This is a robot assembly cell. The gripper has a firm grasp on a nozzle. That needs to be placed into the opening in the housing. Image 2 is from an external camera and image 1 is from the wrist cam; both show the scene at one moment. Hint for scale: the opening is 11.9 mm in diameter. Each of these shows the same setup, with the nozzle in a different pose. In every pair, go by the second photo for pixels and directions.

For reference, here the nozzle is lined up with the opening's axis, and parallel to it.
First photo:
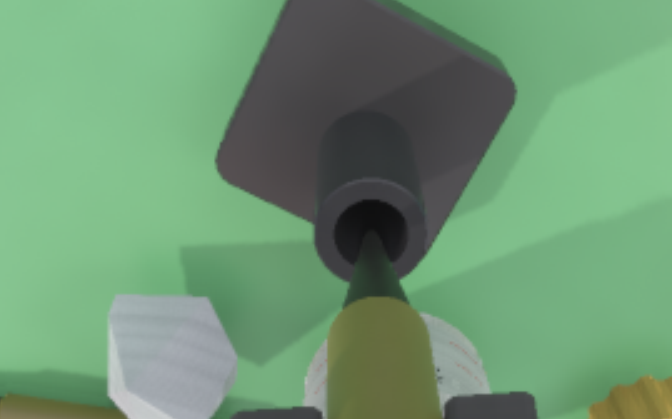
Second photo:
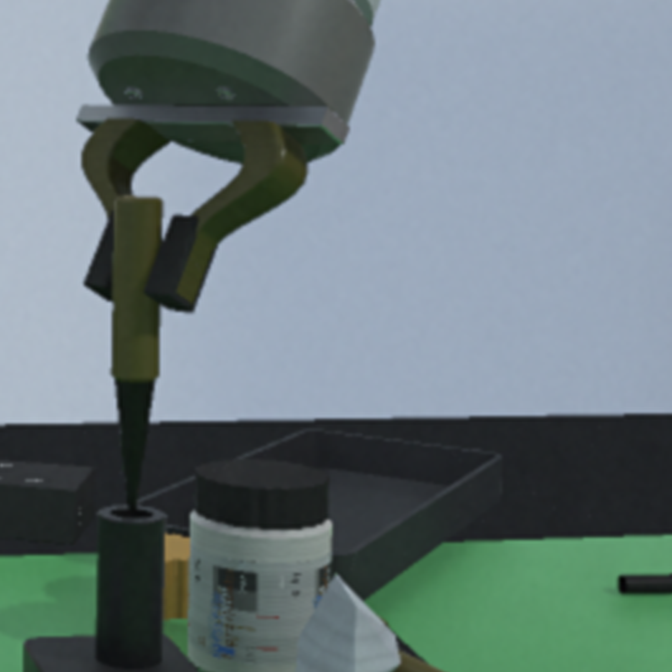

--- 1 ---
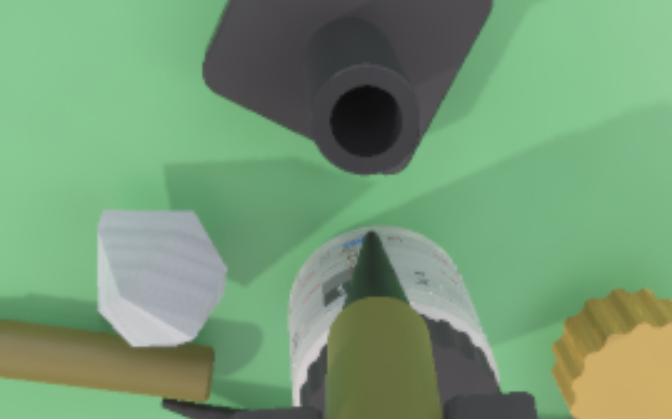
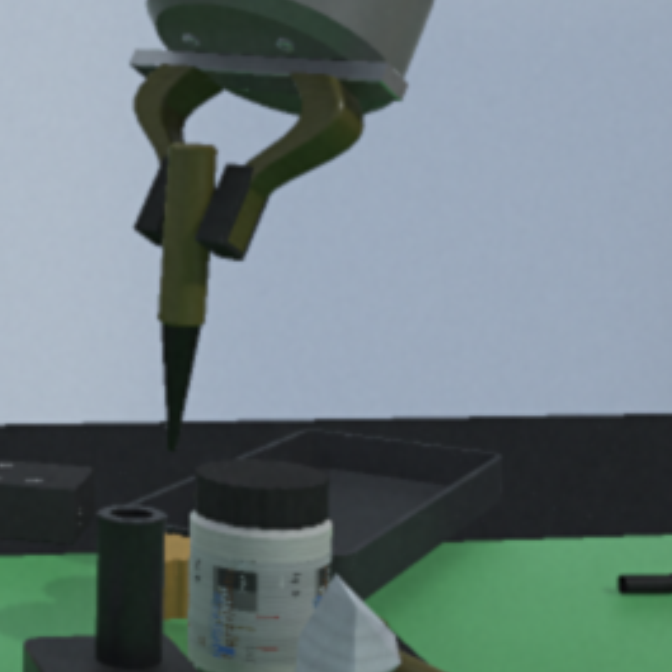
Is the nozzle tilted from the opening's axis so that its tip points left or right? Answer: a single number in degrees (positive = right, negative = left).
-3
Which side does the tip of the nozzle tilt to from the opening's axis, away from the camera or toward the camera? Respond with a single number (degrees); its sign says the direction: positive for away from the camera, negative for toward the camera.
2
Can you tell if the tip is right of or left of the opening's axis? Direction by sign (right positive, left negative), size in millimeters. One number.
11
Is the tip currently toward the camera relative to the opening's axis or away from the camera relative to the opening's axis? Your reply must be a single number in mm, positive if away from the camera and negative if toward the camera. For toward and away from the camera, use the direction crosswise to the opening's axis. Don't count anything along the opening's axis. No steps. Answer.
9
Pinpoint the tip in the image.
(172, 450)
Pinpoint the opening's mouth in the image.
(131, 513)
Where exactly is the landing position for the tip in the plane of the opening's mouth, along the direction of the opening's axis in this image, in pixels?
(170, 507)

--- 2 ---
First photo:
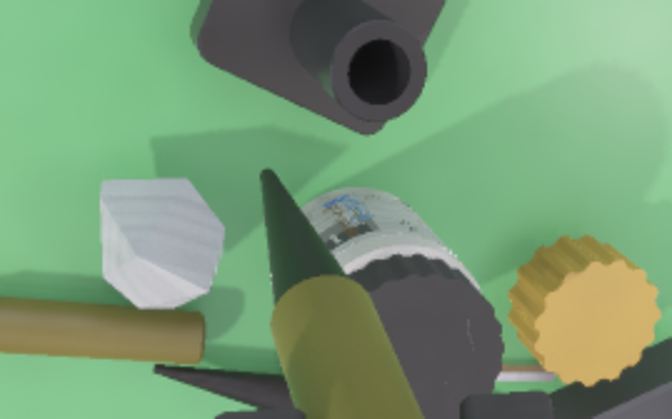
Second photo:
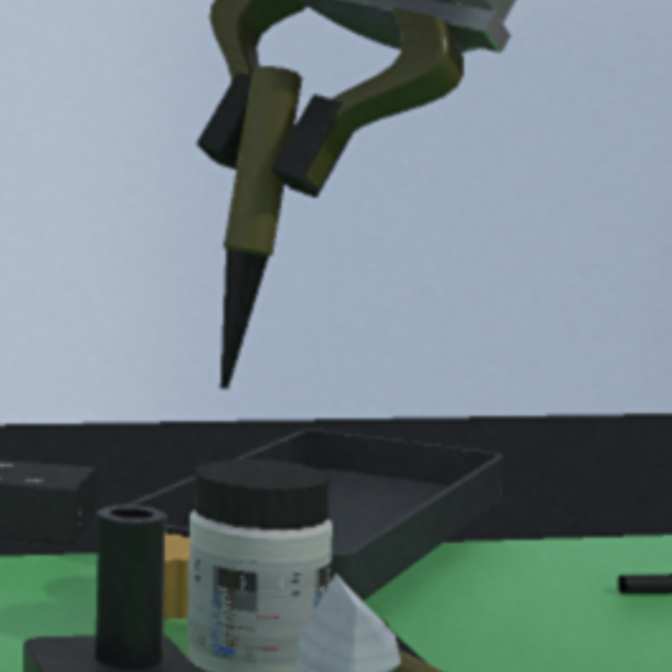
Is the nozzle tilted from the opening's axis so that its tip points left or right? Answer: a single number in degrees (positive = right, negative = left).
-9
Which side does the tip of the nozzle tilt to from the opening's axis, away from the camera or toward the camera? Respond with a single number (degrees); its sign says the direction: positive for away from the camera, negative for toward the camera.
-10
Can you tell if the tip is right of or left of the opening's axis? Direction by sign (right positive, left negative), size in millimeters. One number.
24
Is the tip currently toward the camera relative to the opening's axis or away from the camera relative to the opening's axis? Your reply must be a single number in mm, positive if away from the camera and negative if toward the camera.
-15
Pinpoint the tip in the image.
(224, 389)
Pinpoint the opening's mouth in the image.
(131, 513)
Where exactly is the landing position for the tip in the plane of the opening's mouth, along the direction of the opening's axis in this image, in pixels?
(220, 532)

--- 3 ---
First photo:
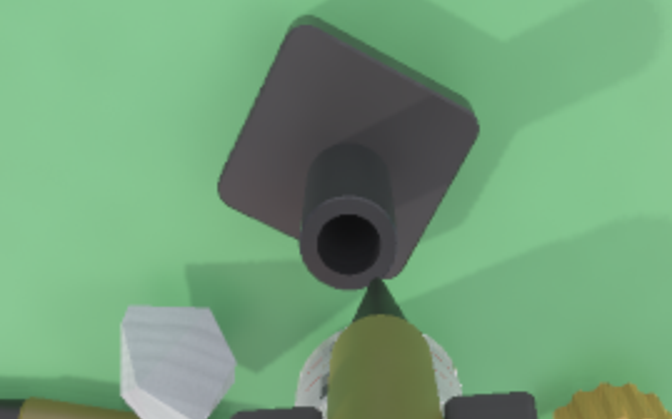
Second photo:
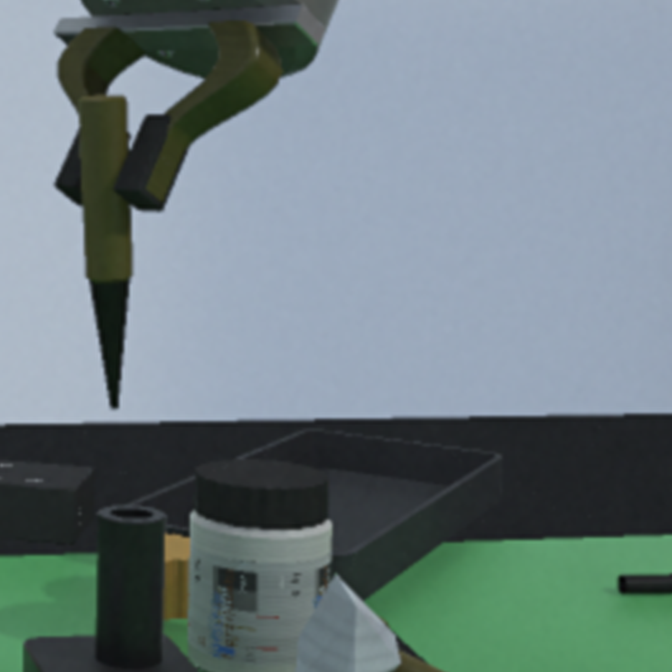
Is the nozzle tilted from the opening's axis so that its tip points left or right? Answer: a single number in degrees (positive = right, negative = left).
3
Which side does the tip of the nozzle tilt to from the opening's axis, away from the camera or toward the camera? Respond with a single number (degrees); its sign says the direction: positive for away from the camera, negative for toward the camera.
4
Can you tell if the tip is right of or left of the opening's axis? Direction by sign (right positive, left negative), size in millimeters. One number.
-5
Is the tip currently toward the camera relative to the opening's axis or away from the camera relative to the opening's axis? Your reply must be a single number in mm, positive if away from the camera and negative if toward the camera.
1
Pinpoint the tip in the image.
(114, 408)
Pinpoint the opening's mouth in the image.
(131, 513)
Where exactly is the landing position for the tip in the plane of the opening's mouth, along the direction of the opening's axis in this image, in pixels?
(112, 511)
